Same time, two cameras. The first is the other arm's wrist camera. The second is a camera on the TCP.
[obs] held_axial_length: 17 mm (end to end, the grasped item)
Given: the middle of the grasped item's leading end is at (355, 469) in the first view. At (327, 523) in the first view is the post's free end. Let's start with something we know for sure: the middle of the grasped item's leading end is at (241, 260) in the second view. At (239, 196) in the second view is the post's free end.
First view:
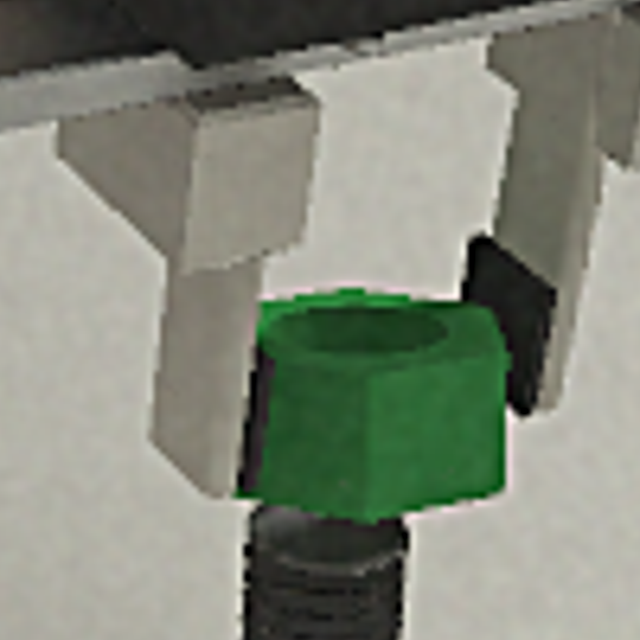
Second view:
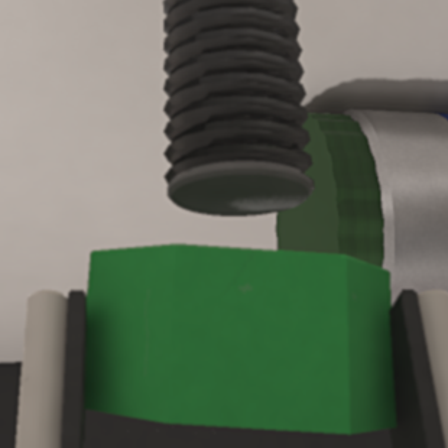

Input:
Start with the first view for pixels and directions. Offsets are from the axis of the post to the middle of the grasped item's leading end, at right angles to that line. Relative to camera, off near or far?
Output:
Near
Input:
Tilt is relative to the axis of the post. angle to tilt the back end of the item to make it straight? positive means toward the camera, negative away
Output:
+10°
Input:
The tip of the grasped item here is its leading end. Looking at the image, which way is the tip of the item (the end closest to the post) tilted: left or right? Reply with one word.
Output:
right
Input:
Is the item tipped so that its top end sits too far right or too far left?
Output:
left
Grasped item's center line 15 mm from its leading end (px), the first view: (357, 346)
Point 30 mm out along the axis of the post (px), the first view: (341, 295)
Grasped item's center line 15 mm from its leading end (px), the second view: (238, 398)
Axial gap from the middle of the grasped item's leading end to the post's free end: 8.9 mm
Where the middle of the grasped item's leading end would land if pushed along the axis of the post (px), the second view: (237, 187)
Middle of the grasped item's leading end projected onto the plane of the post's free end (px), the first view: (351, 536)
